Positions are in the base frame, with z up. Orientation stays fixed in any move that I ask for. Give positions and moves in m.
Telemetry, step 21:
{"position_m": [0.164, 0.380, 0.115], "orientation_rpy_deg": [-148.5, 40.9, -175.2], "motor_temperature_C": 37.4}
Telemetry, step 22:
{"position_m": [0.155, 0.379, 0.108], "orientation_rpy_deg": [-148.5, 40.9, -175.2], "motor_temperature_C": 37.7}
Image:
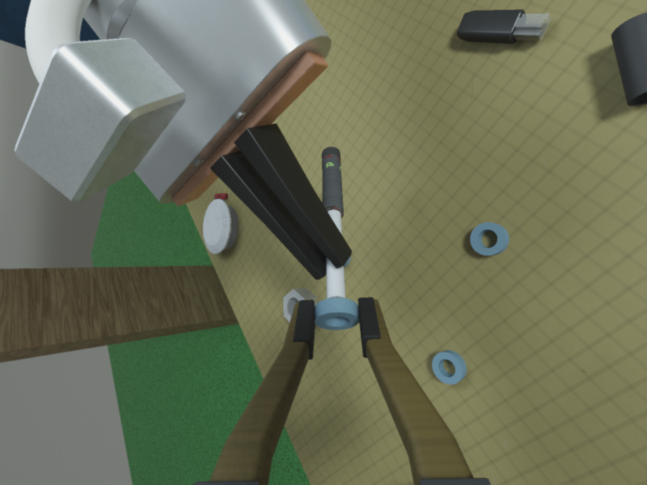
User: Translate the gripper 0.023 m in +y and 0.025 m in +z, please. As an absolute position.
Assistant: [0.155, 0.402, 0.133]
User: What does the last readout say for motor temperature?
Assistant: 37.7 C
